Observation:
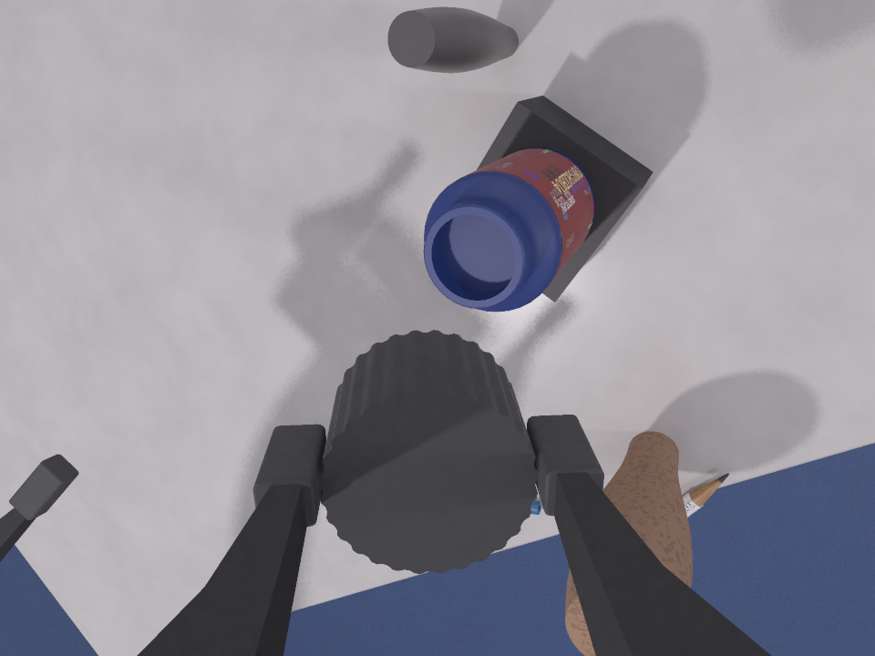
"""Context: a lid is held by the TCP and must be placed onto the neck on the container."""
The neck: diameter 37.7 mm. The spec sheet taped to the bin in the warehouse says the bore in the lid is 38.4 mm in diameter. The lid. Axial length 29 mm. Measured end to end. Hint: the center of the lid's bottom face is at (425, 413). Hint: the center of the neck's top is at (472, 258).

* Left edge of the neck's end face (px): (424, 252)
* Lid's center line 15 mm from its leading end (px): (427, 449)
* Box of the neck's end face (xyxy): [425, 206, 522, 307]
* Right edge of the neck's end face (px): (522, 264)
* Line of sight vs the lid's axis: 30°
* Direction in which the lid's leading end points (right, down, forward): [-0.05, -0.38, 0.92]
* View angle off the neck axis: 25°
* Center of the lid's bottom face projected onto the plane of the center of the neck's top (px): (525, 295)
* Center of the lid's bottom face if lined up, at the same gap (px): (348, 357)
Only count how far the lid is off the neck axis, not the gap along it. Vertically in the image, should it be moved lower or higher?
Higher
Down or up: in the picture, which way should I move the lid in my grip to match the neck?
up
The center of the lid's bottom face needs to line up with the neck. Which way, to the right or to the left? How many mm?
Left, 20 mm
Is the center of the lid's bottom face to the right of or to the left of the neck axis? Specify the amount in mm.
Right, 20 mm
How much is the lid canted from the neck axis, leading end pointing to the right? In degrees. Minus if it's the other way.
-25
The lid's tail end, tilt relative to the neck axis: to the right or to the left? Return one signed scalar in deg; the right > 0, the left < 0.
25
